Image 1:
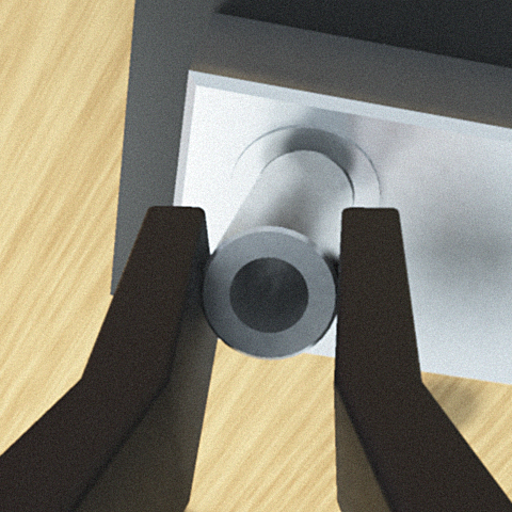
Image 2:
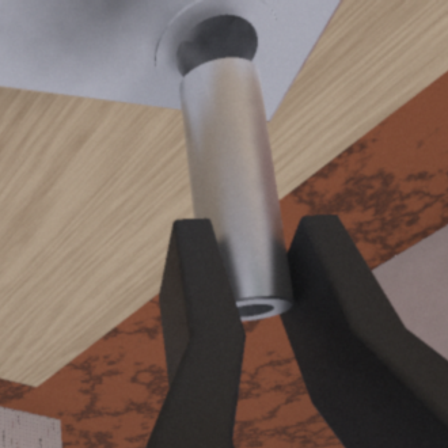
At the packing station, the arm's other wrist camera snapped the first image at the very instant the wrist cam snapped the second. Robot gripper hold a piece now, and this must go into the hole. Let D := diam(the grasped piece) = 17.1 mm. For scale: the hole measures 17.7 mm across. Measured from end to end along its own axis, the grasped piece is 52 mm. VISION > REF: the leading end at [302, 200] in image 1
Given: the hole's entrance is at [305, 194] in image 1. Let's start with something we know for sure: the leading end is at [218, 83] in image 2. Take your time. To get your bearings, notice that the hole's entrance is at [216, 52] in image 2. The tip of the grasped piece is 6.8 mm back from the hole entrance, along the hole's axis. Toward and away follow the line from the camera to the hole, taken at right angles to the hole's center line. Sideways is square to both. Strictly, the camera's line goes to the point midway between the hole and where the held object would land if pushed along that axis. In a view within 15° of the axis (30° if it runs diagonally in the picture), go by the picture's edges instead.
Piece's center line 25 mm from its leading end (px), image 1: [289, 238]
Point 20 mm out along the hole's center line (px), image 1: [296, 257]
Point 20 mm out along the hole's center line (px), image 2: [234, 113]
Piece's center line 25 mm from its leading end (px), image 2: [232, 187]
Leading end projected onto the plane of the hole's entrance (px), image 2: [213, 63]
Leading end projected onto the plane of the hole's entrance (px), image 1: [305, 180]
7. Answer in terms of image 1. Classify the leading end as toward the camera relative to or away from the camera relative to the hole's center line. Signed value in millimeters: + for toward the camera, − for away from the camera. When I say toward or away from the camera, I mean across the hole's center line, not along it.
+2.8
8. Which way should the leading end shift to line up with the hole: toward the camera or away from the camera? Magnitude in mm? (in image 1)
2.8 mm away
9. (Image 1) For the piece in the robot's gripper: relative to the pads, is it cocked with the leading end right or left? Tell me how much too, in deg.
1° right
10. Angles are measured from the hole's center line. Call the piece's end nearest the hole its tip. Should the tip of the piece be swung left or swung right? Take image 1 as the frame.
It should be swung left.
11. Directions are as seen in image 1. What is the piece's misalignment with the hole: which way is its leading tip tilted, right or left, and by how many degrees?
Right, 3 degrees
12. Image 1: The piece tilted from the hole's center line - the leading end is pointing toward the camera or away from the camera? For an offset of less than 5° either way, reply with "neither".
Away
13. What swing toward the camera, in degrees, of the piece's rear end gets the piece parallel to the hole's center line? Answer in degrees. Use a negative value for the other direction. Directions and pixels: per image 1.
-18
